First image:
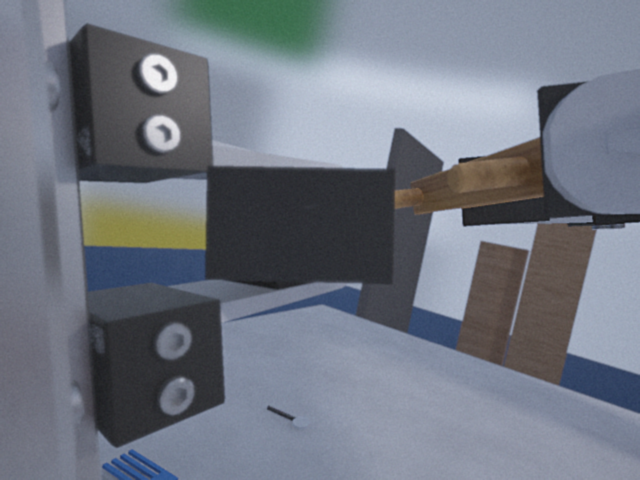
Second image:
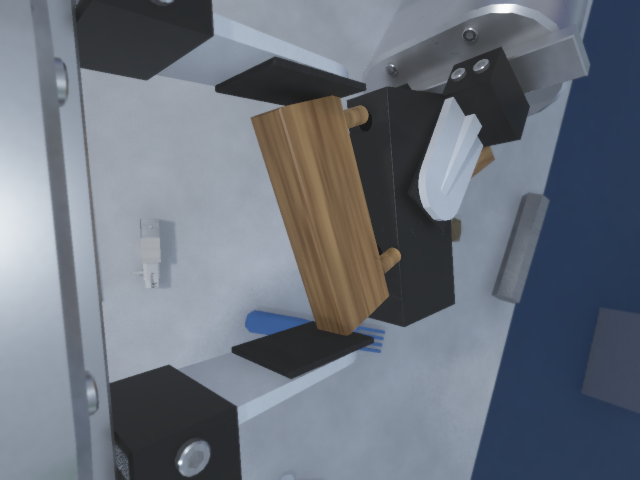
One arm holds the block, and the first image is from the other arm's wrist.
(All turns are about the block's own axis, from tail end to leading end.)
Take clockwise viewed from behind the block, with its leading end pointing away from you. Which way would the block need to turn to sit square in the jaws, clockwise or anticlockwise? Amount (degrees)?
2° clockwise
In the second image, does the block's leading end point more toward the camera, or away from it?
Away
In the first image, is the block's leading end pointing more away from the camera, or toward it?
Toward
